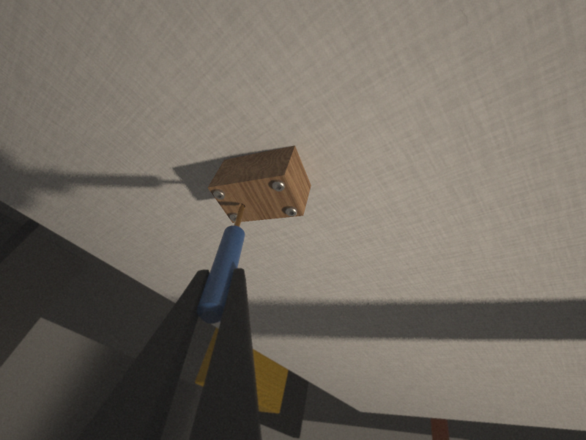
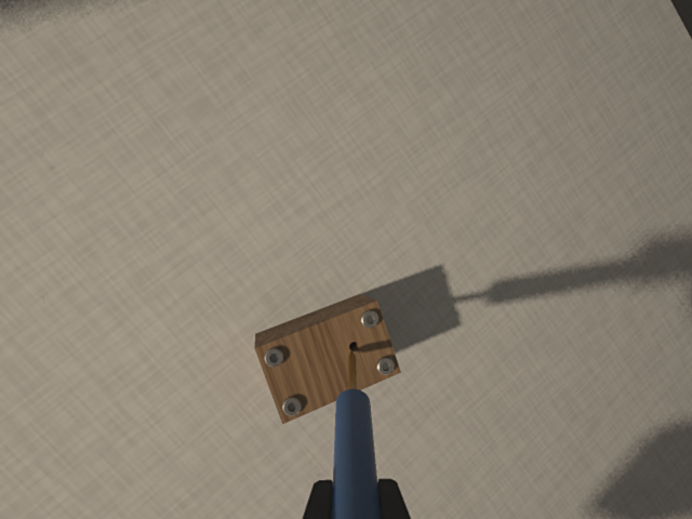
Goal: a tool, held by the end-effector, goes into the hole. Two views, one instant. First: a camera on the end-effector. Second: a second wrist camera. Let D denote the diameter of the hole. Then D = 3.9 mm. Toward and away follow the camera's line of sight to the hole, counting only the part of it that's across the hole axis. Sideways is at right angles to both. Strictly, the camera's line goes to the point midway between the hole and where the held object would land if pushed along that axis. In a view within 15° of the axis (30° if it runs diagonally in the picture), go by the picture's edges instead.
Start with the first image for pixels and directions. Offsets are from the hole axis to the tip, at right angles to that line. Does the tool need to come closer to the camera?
No.

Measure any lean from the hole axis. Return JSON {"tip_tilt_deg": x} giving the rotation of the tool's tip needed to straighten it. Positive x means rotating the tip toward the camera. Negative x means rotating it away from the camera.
{"tip_tilt_deg": 20}

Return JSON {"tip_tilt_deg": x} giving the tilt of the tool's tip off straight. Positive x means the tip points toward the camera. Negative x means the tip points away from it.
{"tip_tilt_deg": -20}

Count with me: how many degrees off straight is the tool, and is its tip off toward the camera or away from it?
20 degrees, away from the camera.

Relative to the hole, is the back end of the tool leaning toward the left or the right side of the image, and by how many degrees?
Toward the right side, 4 degrees
